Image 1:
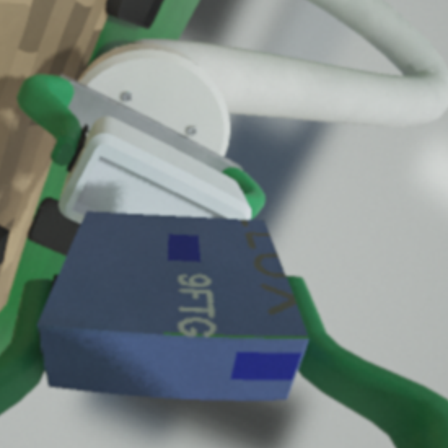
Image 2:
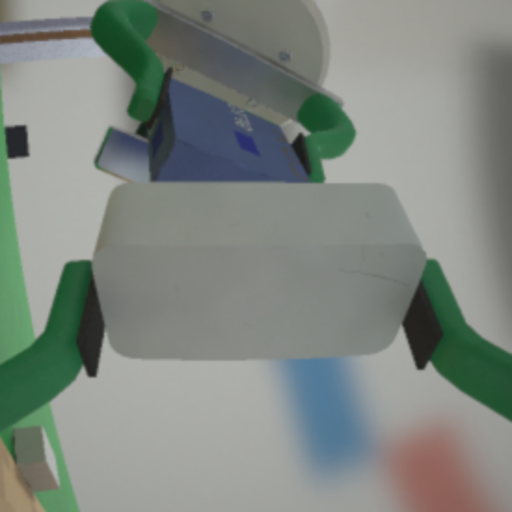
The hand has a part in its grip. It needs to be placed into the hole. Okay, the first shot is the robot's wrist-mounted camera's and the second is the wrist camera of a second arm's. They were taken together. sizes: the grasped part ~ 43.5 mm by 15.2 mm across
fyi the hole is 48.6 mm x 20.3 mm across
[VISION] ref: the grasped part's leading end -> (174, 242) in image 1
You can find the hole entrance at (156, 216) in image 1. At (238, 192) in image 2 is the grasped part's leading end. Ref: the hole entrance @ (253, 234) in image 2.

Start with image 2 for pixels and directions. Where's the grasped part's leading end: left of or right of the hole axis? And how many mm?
left, 2.4 mm
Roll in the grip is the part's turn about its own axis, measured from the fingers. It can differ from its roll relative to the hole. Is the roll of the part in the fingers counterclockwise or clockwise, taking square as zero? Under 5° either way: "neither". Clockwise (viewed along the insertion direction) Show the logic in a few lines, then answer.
Across its leading end, its midline runs from (164, 165) to (302, 216)
Square in the fingers, that would run from (164, 164) to (302, 217)
So it's rolled about 0°
=> neither
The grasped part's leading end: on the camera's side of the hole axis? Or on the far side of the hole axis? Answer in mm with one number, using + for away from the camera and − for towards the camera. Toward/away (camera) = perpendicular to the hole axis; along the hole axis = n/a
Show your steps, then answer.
Image 2: leading end at (238, 192), hole at (253, 234)
Image 1: leading end at (174, 242), hole at (156, 216)
Let g be the gap along the axis, d the offset away from image 2's camera, and s the offset to the right in image 2
s ≈ -2.4 mm
In image 2 it looks 11.2 mm out along the axis: 0.65 g - 0.76 d - 0.01 s = 11.2
In image 1 it looks 3.6 mm across the axis (right is positive): 0.69 d + 0.72 s = 3.6
Solving: g = 26.2 mm, d = 7.7 mm
=> 7.7
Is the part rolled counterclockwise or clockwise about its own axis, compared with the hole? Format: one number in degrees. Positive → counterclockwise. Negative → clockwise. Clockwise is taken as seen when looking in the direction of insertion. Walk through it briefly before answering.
Across its leading end, its midline runs from (164, 165) to (302, 216)
Matched to the hole, that would run from (157, 198) to (315, 186)
So it's rolled about 28° counterclockwise
=> 28
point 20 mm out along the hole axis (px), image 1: (160, 253)
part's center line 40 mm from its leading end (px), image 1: (171, 355)
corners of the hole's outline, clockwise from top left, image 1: (100, 155), (236, 222), (202, 267), (71, 210)
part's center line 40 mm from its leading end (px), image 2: (216, 124)
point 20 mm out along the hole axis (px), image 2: (246, 180)
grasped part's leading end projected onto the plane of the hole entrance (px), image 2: (244, 262)
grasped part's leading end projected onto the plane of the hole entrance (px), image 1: (165, 194)
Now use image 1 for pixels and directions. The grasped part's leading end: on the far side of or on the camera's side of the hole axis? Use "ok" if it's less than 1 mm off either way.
camera's side
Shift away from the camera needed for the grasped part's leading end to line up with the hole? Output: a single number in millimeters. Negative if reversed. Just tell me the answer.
7.2
